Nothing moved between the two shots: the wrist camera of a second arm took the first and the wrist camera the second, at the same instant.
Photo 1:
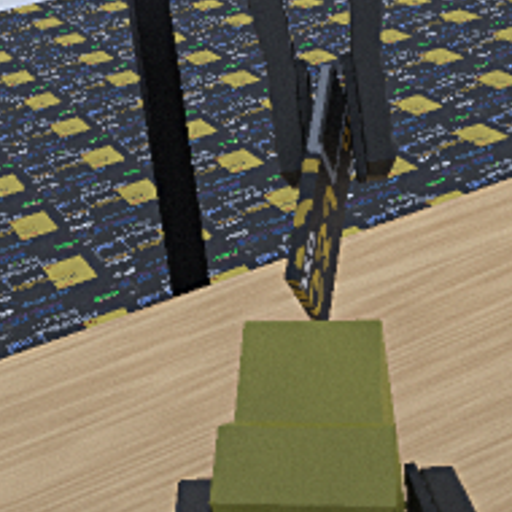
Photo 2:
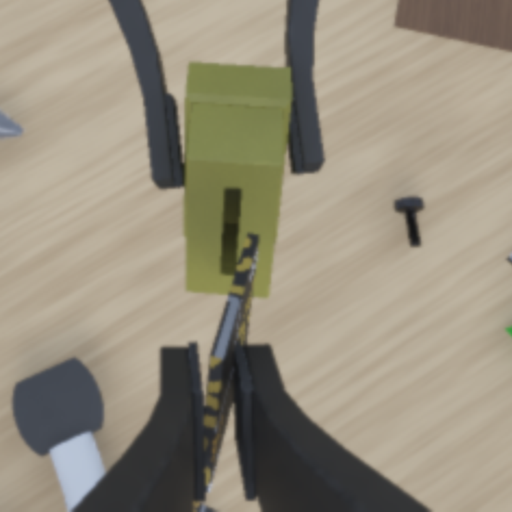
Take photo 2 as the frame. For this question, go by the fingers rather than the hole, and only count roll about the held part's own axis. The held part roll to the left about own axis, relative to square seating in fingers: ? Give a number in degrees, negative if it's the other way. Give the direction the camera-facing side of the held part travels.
-6

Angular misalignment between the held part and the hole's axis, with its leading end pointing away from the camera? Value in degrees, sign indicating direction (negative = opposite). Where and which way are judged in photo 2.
19

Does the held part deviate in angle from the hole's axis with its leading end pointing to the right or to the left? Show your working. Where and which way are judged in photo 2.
Leading end at (246, 293)
30 mm back along its center line: (212, 416)
If it were straight, that would be at (241, 466)
The difference has a component of 30.9 px to the left
At about 6.92 px/mm, that's 30.9 / 6.92 = 4.5 mm
Its rear end leans asin(4.5 / 30) = 9° that way, so its leading end points to the right
Answer: Right
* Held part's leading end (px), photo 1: (307, 305)
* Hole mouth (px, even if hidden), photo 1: (329, 401)
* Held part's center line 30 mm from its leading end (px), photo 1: (338, 111)
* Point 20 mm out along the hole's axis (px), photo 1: (333, 275)
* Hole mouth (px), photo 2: (230, 233)
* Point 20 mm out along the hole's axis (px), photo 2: (225, 328)
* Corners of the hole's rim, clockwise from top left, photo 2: (224, 187), (242, 188), (236, 275), (219, 274)
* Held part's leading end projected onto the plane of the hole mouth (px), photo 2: (248, 229)
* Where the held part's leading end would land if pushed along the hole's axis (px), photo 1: (302, 395)

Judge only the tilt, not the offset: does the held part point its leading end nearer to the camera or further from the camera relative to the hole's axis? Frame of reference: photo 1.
Further

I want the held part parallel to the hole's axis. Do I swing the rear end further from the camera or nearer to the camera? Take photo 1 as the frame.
Further
